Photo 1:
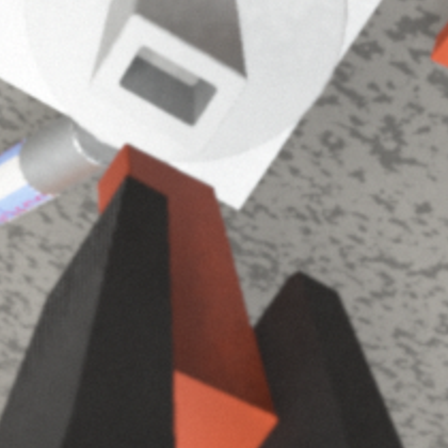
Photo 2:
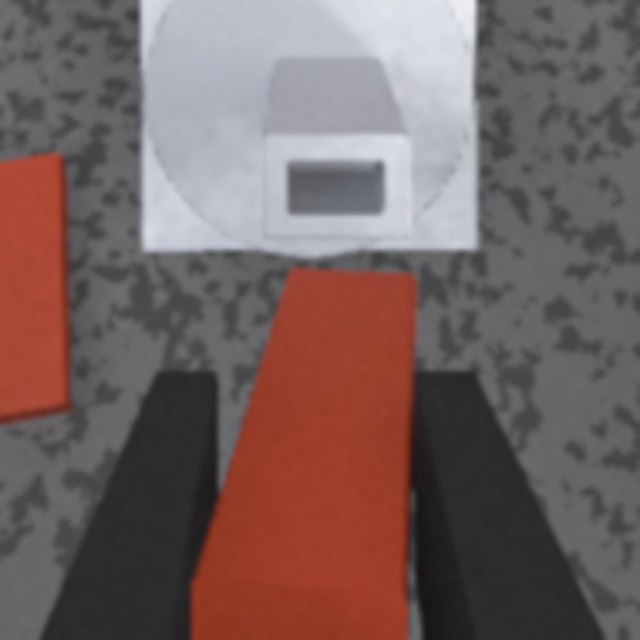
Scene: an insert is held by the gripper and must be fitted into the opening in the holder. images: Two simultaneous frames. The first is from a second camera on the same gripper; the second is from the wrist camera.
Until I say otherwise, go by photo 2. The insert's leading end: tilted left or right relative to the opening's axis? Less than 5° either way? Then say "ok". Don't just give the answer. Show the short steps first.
Leading end at (351, 305)
30 mm back along its center line: (323, 482)
If it were straight, that would be at (369, 482)
The difference has a component of 46.1 px left
At about 13.15 px/mm, that's 46.1 / 13.15 = 3.5 mm
Its rear end leans asin(3.5 / 30) = 7° that way, so its leading end points right
Answer: Right
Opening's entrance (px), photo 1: (167, 86)
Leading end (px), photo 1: (156, 187)
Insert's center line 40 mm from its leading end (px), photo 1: (188, 380)
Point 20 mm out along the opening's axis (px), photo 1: (165, 133)
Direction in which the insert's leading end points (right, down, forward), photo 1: [-0.10, -0.39, 0.92]
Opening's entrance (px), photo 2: (335, 187)
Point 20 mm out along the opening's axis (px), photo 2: (341, 243)
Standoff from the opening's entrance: 37.9 mm
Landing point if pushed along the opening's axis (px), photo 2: (339, 183)
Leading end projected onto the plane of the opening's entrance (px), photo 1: (163, 88)
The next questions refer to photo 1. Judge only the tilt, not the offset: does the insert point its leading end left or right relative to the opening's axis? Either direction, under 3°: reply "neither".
Left
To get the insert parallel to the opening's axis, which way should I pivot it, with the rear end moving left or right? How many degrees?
Left, 6°
